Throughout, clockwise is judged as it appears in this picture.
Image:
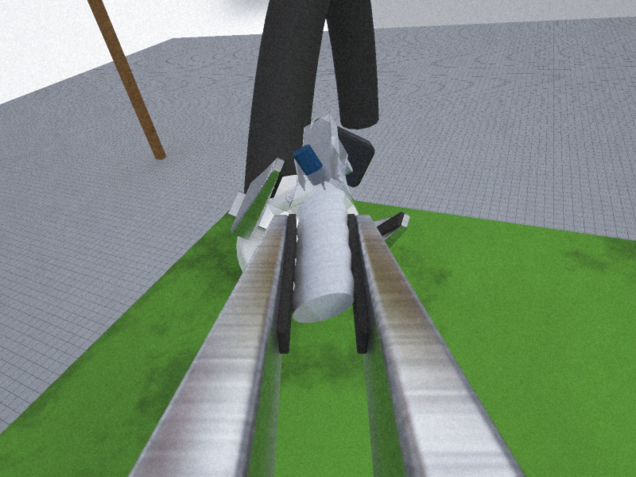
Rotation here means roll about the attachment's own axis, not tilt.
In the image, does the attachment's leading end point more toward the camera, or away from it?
Away

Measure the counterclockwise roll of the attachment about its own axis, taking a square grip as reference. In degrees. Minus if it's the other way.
30

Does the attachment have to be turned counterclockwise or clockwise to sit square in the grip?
Clockwise
